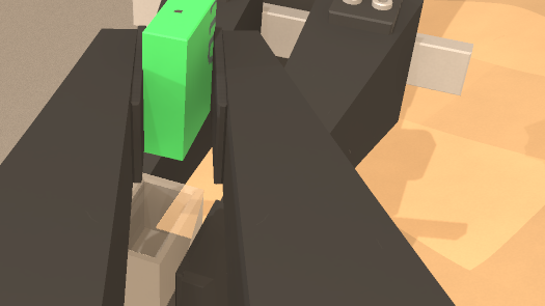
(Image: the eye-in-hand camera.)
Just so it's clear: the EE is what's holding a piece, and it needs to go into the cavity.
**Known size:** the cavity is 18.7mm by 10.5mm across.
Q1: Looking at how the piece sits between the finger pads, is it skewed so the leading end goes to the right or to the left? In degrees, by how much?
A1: left, 1°
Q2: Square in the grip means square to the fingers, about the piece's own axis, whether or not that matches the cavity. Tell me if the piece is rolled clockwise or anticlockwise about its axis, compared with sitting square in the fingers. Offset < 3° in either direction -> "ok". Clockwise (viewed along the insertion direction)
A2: clockwise
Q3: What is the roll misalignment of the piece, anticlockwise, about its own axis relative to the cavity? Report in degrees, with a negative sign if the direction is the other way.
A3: 4
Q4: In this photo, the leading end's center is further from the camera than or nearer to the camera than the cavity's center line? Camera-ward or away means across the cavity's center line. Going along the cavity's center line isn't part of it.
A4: nearer
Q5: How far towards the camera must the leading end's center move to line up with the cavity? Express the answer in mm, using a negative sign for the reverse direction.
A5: -3.9
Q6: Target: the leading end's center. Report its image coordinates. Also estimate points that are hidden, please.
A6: (177, 131)
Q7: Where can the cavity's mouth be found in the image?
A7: (149, 215)
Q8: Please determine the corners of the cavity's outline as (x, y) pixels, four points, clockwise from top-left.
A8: (144, 179), (192, 192), (154, 255), (102, 239)
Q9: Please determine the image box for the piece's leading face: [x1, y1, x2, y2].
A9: [141, 103, 209, 161]
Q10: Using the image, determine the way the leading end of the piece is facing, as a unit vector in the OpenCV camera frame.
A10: [-0.03, 0.82, 0.58]
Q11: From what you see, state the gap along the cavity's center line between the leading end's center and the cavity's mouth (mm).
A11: 23.1 mm
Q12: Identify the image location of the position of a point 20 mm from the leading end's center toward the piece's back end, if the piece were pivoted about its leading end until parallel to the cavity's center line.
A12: (178, 30)
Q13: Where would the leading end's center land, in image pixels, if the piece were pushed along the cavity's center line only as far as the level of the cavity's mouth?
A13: (175, 229)
